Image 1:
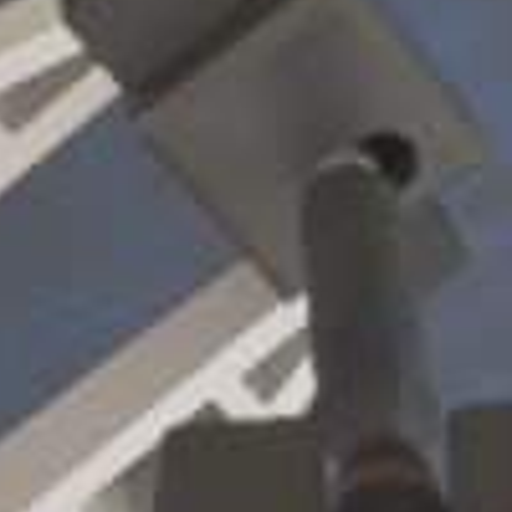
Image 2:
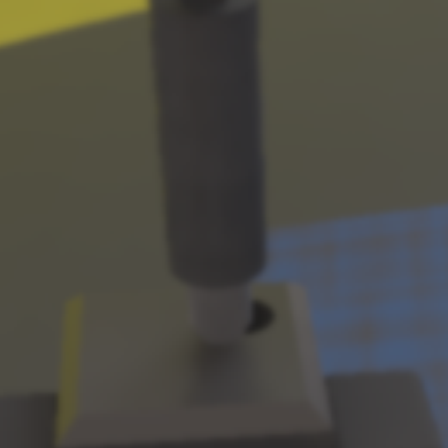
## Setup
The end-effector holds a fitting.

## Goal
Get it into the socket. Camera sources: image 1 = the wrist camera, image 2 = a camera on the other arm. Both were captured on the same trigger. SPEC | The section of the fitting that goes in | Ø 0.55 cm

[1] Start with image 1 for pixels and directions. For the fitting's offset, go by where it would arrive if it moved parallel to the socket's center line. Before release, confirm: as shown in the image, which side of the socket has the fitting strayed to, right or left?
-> Left
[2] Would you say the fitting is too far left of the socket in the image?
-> Yes
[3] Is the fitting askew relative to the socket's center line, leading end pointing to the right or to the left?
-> right
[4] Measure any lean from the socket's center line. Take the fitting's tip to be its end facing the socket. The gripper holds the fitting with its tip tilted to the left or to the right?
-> The tip is tilted to the right.
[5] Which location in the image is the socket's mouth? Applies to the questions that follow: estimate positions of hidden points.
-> (383, 164)
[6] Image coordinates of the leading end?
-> (344, 169)
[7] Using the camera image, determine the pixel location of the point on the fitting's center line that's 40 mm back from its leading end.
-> (375, 416)
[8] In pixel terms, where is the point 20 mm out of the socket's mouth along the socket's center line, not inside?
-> (417, 264)
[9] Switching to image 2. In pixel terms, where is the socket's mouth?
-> (240, 316)
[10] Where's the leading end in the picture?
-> (221, 332)
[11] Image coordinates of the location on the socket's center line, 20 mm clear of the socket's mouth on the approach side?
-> (233, 117)
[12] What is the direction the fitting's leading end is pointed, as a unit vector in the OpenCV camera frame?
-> [0.05, 0.72, 0.69]
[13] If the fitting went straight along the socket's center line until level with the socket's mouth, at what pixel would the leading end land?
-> (221, 334)
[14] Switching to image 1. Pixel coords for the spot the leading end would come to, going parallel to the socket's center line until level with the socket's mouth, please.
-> (344, 168)
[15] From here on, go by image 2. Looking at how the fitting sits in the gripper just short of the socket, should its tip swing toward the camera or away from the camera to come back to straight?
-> Its tip should swing 4° toward the camera.
